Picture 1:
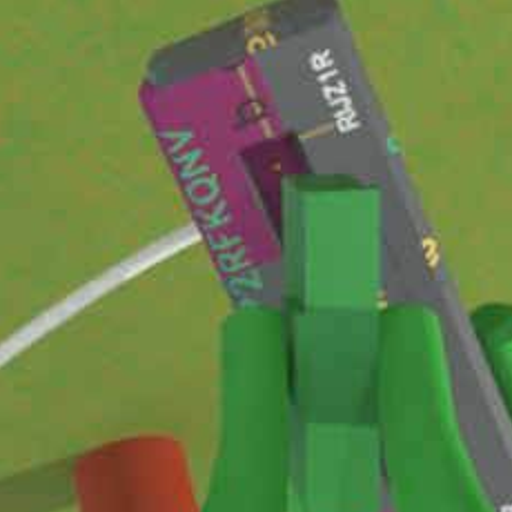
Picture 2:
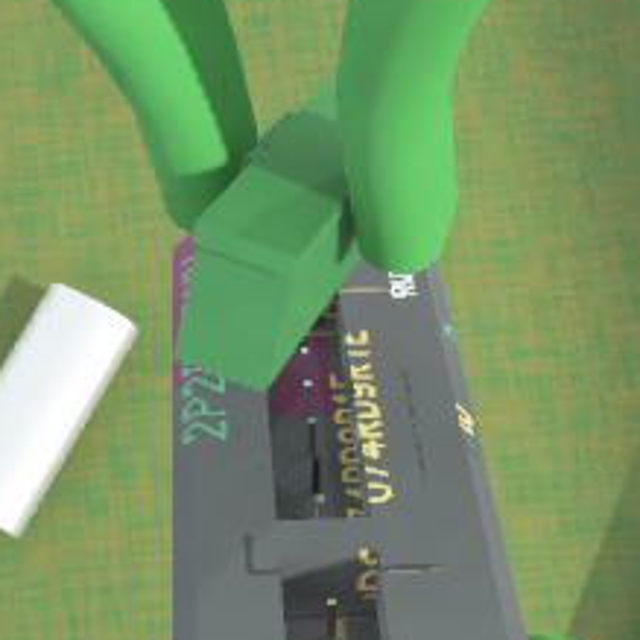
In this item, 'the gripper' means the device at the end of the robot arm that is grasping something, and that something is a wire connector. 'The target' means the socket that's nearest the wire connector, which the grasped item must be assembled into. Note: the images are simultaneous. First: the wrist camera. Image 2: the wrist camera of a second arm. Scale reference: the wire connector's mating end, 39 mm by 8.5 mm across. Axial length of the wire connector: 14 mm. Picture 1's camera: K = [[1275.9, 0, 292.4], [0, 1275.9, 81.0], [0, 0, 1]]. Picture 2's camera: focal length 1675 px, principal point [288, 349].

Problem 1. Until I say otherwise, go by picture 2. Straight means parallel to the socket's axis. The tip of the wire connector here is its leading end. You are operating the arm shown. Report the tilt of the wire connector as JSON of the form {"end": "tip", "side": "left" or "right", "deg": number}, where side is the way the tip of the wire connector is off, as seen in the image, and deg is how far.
{"end": "tip", "side": "left", "deg": 11}
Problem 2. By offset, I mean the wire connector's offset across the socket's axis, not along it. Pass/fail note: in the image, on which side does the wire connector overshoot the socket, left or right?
Left
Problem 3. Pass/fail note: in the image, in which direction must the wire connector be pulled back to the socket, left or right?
Right
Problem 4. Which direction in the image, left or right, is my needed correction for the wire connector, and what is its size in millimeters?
Right, 1.9 mm
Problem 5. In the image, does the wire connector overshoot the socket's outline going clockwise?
Yes.
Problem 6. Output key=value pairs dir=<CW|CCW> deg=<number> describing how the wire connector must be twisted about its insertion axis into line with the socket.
dir=CCW deg=23
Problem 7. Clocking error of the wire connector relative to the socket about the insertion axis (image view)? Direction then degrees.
CW 23 deg
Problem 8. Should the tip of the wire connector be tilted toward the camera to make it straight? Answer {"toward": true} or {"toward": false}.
{"toward": false}
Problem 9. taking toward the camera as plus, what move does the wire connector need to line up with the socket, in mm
-1.9 mm
